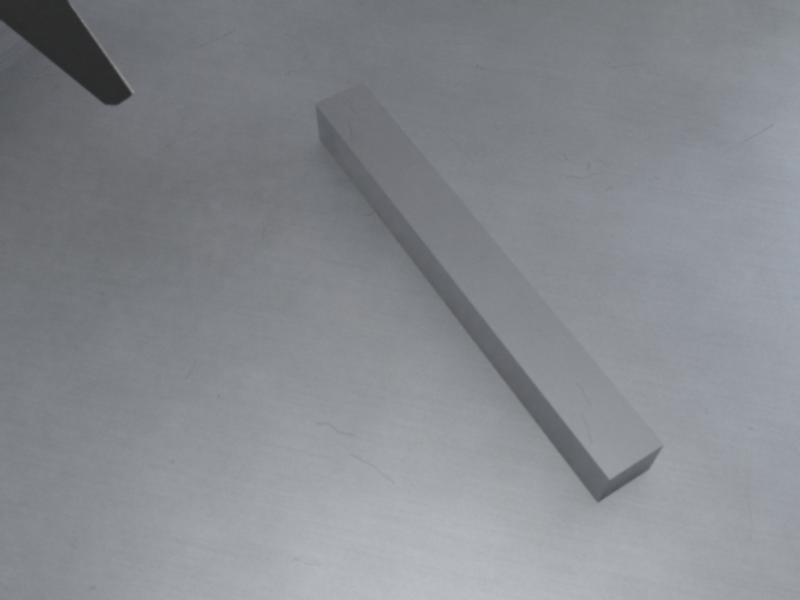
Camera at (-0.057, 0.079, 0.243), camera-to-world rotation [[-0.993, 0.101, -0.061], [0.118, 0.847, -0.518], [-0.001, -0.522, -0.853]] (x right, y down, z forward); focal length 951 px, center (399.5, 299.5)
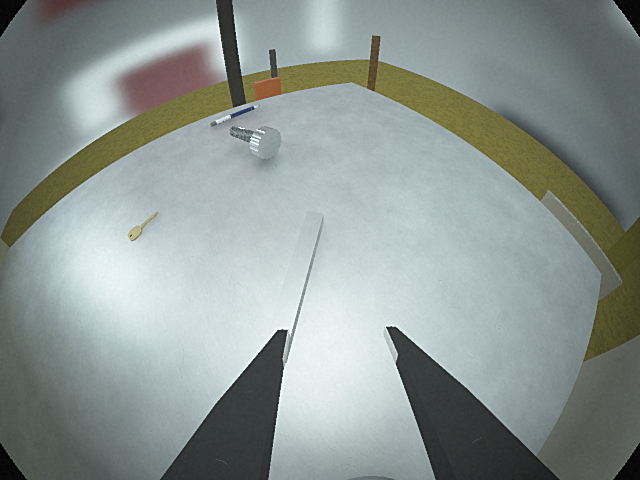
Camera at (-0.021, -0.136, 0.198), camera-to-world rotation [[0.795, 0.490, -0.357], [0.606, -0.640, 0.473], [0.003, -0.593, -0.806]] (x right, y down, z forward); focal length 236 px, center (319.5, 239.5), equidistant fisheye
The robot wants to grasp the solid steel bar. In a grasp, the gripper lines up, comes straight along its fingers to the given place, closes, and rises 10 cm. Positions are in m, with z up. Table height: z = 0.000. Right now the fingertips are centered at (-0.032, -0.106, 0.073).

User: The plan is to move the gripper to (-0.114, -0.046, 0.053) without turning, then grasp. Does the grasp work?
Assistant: No

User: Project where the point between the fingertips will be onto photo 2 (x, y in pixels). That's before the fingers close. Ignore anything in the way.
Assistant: (295, 218)

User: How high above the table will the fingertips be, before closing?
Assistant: 0.053 m
